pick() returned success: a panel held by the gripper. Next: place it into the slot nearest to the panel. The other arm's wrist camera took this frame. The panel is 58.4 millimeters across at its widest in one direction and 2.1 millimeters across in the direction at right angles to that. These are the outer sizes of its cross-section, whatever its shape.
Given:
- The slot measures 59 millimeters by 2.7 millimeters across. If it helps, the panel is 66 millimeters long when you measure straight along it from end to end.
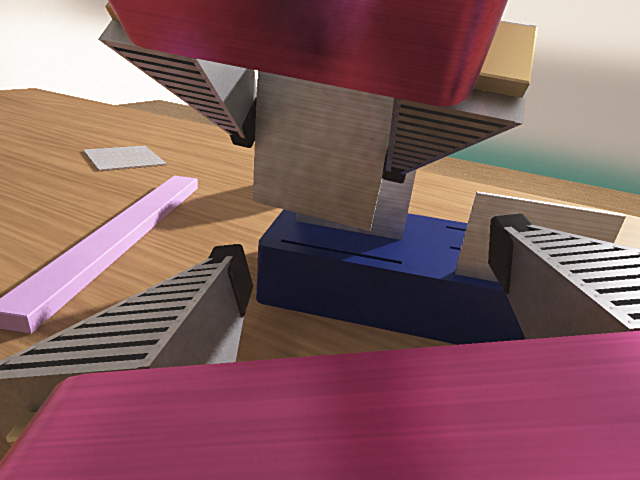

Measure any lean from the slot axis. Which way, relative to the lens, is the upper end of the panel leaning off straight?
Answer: Toward the lens
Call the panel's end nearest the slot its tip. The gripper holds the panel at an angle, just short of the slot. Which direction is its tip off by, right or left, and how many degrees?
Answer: Left, 1.8 degrees
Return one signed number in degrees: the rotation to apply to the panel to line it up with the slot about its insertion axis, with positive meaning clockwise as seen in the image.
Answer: -3.6
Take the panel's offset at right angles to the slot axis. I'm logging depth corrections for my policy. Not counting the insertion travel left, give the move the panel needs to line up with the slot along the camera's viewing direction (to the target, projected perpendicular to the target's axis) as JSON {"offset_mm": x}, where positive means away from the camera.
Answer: {"offset_mm": -3.1}
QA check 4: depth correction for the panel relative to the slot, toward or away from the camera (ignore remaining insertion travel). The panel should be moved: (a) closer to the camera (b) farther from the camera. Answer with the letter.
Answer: a
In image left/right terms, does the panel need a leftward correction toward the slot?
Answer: No
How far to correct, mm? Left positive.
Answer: -16.2 mm
